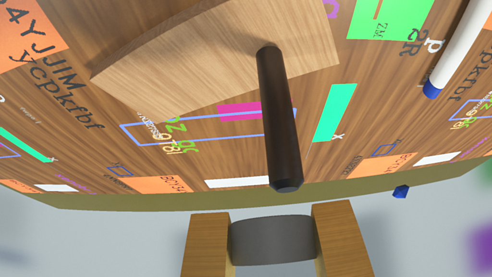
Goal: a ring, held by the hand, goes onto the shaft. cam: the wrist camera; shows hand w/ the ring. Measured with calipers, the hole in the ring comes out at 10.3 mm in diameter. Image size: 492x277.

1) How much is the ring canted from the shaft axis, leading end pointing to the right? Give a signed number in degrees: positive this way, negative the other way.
0

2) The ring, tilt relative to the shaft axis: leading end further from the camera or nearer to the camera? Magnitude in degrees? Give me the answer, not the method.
0°

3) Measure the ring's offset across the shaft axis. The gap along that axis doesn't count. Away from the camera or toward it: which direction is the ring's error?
Away from the camera.

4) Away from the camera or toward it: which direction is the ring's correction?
Toward the camera.
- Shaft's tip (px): (287, 190)
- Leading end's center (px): (271, 221)
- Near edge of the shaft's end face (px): (287, 187)
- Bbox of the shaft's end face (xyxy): [276, 187, 298, 193]
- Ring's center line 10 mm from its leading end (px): (274, 257)
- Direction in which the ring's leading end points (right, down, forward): [-0.06, -0.89, 0.44]
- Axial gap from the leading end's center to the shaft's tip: 8 mm
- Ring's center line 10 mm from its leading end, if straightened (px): (274, 257)
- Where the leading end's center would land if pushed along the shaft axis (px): (269, 195)
